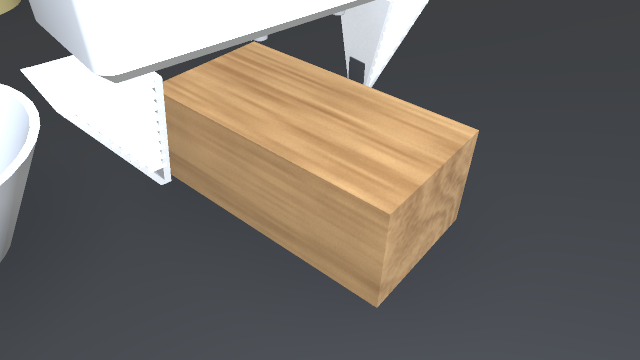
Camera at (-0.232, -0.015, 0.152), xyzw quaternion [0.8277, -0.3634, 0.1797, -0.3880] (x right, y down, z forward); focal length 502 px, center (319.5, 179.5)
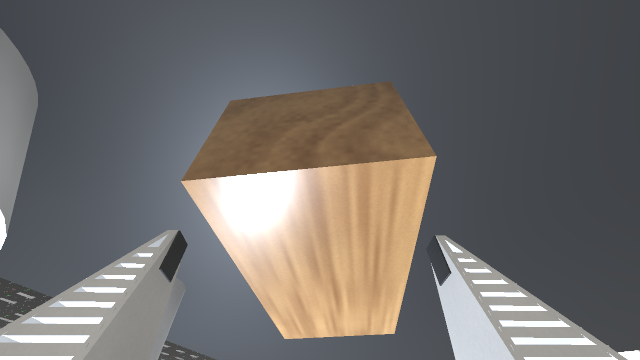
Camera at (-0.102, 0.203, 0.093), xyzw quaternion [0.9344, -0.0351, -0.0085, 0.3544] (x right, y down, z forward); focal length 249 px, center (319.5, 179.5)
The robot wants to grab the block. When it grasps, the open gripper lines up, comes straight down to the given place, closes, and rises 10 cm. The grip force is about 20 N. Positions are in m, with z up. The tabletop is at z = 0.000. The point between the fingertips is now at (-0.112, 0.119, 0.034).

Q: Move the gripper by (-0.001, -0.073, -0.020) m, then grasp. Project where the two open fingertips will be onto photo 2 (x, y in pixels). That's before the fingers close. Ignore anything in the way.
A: (244, 279) and (394, 281)

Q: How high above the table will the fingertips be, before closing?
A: 0.014 m

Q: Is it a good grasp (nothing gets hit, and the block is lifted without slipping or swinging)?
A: Yes
